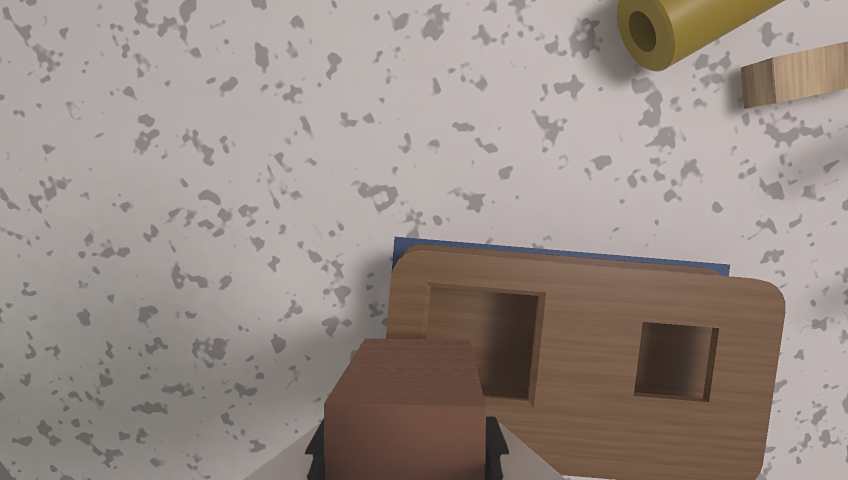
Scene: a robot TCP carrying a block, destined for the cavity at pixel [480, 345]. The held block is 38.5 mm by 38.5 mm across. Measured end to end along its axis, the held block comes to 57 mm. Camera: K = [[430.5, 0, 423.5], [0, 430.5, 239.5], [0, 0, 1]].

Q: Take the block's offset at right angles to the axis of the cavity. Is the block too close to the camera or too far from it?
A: Too far
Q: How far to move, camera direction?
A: 9.4 mm toward the camera.
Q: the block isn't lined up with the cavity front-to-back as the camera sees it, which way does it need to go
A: forward, toward the camera
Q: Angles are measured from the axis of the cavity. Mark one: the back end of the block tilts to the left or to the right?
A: left
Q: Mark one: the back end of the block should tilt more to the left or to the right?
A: right
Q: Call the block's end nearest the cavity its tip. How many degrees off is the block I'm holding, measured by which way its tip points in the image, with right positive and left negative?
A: 2°
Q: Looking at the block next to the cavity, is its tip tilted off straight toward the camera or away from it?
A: Its tip is tilted off away from the camera.
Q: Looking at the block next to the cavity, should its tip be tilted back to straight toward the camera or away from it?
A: Its tip should be tilted back toward the camera.
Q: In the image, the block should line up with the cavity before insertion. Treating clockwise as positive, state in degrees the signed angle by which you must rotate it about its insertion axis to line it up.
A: +5°
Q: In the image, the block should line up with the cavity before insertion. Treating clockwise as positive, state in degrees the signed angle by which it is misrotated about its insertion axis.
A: -5°
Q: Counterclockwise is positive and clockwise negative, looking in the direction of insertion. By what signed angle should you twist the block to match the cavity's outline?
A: -5°
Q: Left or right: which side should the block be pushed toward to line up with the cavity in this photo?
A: right
